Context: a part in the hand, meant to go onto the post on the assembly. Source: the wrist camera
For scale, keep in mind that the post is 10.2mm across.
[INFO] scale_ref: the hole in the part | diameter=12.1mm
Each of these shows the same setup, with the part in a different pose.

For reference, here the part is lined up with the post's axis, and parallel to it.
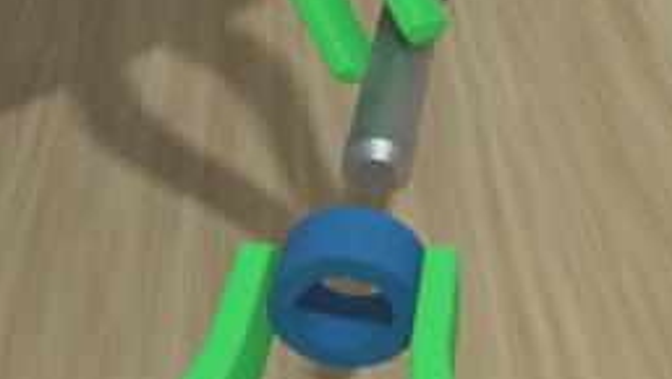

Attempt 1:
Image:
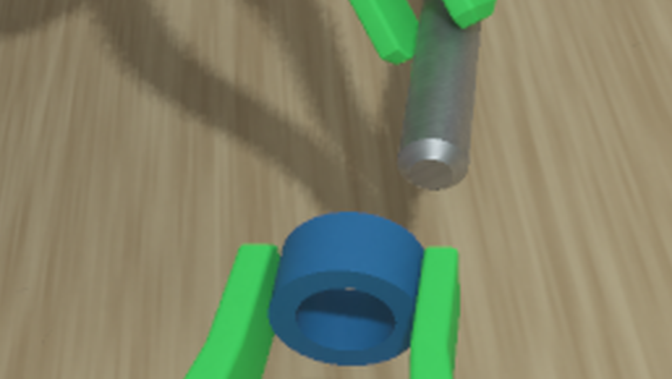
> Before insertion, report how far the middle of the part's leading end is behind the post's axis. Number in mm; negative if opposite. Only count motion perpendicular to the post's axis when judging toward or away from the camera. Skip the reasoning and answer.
-0.1

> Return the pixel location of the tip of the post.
[431, 174]

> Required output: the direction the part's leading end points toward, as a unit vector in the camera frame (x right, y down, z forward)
[-0.03, -0.65, 0.76]

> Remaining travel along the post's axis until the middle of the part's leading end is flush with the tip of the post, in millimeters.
17.4 mm

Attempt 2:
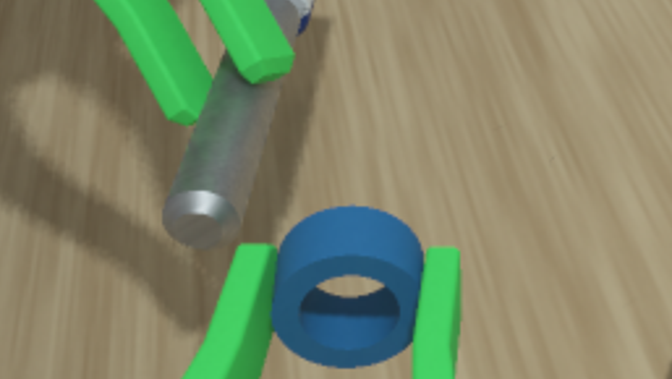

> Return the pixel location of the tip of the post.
[198, 230]

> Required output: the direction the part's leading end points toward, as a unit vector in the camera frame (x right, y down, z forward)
[-0.15, -0.54, 0.83]

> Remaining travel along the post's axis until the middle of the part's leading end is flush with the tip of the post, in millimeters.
5.2 mm

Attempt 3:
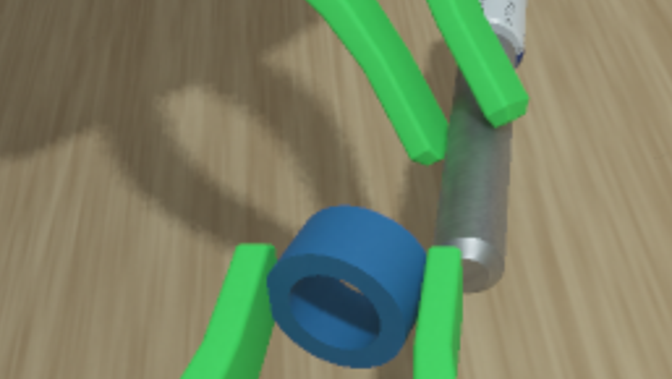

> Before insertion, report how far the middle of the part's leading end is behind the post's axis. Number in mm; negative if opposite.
-4.0

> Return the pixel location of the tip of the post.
[466, 276]

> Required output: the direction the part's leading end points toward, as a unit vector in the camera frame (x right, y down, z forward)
[0.26, -0.53, 0.81]

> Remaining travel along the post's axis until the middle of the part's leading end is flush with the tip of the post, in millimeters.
4.1 mm

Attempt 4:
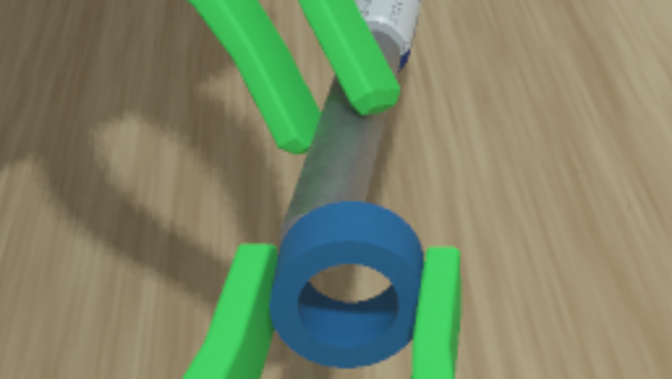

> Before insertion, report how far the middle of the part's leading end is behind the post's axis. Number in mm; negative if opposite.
-5.0

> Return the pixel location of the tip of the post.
[313, 252]

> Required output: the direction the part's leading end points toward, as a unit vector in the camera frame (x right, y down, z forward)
[-0.14, -0.42, 0.90]

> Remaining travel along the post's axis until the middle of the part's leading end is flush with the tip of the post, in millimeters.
6.2 mm
